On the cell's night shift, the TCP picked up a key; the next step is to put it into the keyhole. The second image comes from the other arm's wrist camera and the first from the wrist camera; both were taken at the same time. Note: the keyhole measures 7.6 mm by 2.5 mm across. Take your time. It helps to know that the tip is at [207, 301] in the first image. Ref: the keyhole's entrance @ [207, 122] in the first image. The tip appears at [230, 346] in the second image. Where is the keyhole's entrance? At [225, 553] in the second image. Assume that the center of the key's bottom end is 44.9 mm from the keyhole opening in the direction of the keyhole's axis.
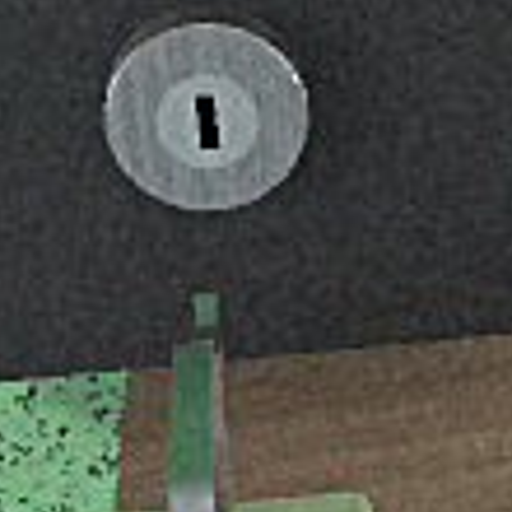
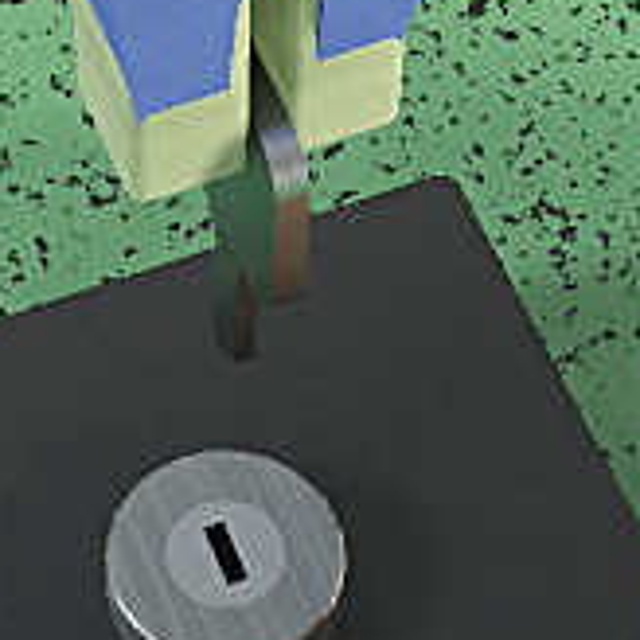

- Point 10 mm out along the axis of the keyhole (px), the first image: [207, 155]
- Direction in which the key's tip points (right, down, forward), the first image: [-0.08, -0.51, 0.86]
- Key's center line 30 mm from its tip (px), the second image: [235, 176]
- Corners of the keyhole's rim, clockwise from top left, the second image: [202, 528], [223, 521], [248, 578], [227, 586]
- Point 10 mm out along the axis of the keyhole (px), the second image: [226, 511]
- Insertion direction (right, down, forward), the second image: [0.03, 0.57, 0.82]
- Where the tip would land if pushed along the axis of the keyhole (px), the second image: [226, 552]
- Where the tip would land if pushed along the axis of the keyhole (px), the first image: [208, 122]
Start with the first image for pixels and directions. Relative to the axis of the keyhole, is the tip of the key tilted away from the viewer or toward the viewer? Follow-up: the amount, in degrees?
0°
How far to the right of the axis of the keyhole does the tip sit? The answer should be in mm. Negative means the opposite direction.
0
